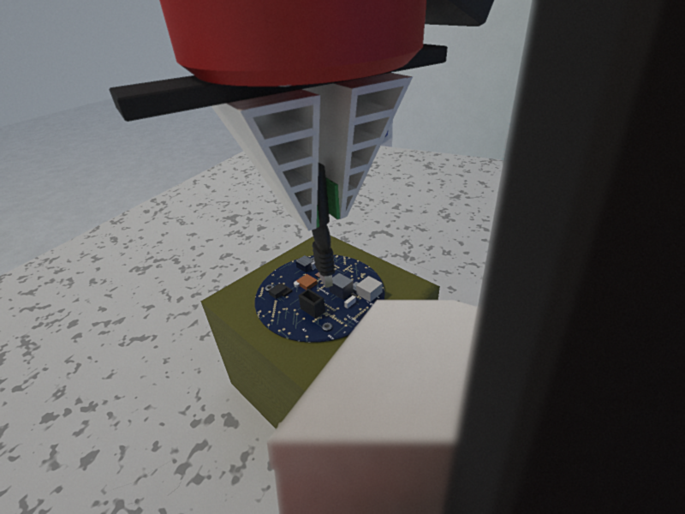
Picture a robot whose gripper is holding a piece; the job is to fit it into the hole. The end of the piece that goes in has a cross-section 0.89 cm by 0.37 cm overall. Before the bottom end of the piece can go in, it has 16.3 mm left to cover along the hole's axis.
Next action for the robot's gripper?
Turn the piece 24 degrees counterclockwise, as seen from its top. Move the piece 9 mm left and 9 mm away from the camera. Then slide it straight in.

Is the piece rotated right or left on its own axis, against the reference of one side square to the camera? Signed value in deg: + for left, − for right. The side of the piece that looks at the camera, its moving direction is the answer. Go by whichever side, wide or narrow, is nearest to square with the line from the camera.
-16

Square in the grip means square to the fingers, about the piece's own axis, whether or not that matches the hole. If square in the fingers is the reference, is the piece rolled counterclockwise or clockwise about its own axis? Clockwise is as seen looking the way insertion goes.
clockwise
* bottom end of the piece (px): [326, 281]
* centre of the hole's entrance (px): [311, 296]
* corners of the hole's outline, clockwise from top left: [301, 294], [307, 290], [320, 298], [314, 302]
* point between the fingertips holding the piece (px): [318, 215]
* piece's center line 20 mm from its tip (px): [322, 248]
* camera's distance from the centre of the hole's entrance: 19.9 cm
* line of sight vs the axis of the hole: 49 degrees
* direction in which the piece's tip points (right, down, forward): [0.06, 0.82, 0.57]
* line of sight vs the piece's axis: 51 degrees
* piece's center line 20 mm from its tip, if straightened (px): [322, 248]
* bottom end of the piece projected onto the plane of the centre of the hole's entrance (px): [328, 306]
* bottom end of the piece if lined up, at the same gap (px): [307, 272]
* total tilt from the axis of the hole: 1 degree
